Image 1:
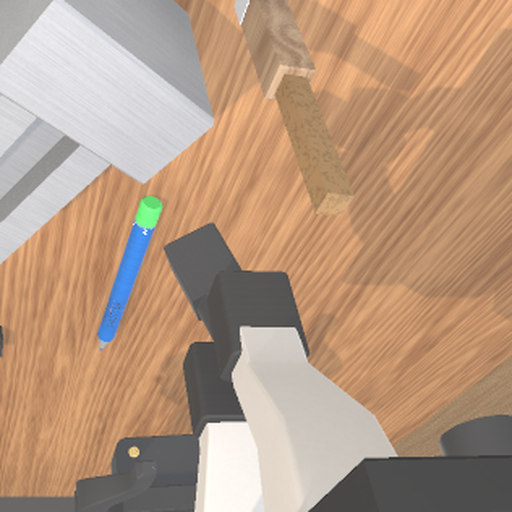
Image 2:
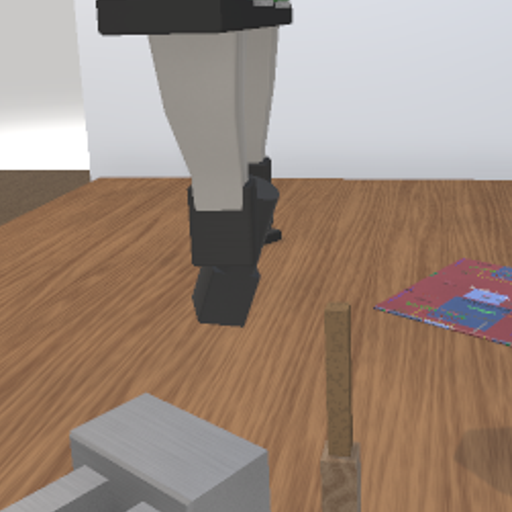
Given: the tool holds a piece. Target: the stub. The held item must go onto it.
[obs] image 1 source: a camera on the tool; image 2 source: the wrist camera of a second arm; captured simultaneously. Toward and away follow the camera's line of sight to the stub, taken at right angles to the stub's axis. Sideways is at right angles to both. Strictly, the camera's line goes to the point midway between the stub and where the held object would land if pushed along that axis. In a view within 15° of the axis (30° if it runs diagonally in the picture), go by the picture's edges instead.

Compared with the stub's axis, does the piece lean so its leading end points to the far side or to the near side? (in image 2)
Far side
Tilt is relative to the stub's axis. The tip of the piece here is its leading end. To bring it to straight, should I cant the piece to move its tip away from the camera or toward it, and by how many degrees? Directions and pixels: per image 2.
Tip toward the camera, 8°
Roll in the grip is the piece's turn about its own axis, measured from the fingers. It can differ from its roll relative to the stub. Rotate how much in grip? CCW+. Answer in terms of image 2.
-24°
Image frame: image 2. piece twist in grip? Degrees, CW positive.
-24°
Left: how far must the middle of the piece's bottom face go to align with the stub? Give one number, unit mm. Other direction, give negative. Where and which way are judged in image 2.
-31.2
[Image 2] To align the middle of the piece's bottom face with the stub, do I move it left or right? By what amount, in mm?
Right, 31.2 mm
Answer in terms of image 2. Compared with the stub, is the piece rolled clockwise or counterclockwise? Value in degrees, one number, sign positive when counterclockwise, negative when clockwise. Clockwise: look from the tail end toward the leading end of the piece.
28
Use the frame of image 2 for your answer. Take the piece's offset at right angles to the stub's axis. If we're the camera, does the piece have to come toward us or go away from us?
away from us
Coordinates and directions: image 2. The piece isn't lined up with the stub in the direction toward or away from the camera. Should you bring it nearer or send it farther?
Farther
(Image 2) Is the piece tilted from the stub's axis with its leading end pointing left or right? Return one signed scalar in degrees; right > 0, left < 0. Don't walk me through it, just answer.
-19
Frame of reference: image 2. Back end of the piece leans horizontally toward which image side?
Right
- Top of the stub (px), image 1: [334, 204]
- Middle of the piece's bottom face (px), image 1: [191, 245]
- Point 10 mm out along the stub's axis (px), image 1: [347, 239]
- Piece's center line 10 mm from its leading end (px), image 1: [211, 281]
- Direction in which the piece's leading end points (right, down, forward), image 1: [-0.38, -0.81, 0.44]
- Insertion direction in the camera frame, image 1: [-0.06, -0.81, 0.59]
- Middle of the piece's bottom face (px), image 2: [217, 312]
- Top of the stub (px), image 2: [337, 306]
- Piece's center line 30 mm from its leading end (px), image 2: [250, 207]
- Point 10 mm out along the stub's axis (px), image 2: [336, 270]
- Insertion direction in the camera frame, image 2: [0.02, 0.98, 0.21]
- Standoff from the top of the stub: 3.1 mm
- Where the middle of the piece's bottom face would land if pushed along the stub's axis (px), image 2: [218, 323]
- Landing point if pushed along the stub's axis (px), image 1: [189, 235]
